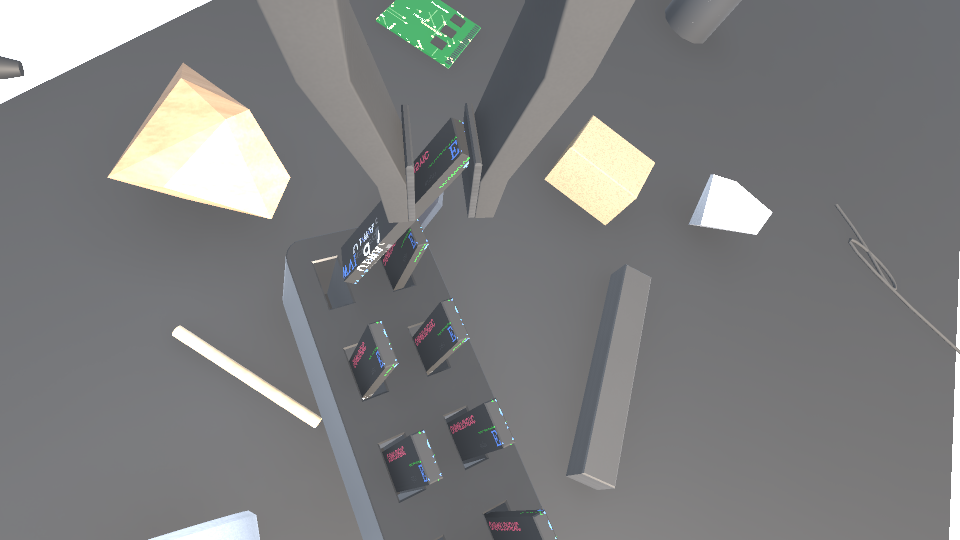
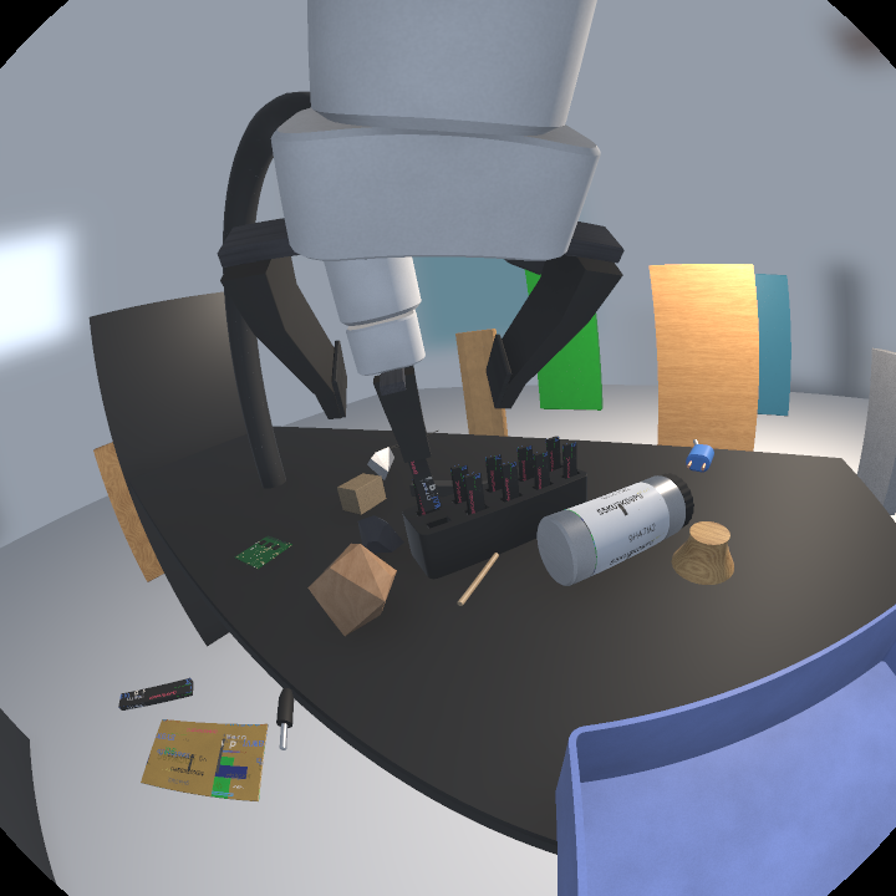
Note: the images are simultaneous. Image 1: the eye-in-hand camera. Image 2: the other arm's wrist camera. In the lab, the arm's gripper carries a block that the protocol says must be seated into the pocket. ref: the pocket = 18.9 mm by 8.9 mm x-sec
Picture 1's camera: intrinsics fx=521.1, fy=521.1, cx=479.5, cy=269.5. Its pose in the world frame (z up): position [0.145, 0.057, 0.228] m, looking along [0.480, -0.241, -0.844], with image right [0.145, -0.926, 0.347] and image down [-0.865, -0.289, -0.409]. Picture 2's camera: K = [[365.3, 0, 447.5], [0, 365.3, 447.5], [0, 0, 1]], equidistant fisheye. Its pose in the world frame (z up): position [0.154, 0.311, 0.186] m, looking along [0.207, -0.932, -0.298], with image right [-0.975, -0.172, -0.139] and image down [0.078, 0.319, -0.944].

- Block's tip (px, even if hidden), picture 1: (347, 266)
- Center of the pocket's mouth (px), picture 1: (333, 282)
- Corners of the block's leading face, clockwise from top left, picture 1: (341, 249), (350, 251), (354, 283), (344, 281)
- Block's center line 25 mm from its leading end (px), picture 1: (382, 227)
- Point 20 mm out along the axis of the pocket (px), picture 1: (340, 259)
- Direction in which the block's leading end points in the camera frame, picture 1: [-0.61, 0.51, 0.60]
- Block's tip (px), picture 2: (433, 509)
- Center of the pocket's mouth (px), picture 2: (438, 522)
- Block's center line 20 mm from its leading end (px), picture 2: (425, 485)
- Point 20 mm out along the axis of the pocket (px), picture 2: (434, 500)
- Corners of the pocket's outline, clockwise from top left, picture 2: (425, 523), (446, 516), (451, 520), (429, 527)
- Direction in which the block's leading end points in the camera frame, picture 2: [0.32, 0.95, -0.03]
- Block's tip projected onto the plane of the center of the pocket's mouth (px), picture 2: (435, 520)
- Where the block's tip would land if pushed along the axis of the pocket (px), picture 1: (344, 277)
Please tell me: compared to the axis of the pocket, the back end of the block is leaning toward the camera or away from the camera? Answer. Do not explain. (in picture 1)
Away
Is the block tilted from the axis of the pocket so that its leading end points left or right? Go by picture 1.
Left
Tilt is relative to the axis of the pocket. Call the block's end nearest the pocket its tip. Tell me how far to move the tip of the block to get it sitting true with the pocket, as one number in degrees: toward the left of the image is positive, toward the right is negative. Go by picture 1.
-16°
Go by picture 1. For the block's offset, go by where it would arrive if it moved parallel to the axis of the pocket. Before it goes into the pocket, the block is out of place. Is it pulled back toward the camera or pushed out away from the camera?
Pushed out
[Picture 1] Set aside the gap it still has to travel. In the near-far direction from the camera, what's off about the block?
It's too far from the camera.
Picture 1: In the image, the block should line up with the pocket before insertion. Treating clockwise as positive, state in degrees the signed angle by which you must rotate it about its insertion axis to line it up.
-17°
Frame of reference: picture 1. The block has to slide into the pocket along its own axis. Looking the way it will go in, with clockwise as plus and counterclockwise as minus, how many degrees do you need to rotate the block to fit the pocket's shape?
-17°
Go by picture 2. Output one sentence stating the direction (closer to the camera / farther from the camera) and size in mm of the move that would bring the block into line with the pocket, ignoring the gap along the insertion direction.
Move it 3.9 mm closer to the camera.
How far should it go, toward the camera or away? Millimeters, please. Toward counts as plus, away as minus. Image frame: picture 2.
+3.9 mm
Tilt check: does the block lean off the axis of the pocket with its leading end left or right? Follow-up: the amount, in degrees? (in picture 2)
Right, 9 deg
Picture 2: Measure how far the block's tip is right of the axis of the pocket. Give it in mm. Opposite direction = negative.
-2.0
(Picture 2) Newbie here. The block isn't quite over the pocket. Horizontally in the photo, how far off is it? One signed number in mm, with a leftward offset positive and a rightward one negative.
+2.0 mm
